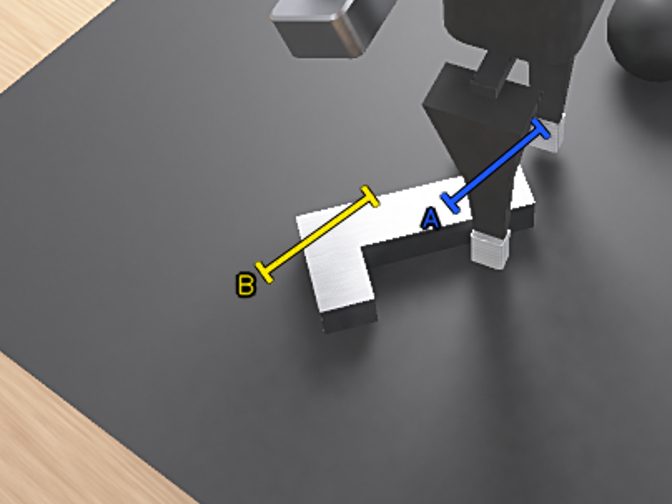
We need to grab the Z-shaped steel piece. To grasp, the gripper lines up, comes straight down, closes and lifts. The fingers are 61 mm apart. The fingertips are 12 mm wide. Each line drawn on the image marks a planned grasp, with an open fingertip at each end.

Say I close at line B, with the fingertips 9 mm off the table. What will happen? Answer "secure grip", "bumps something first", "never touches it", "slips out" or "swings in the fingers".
slips out
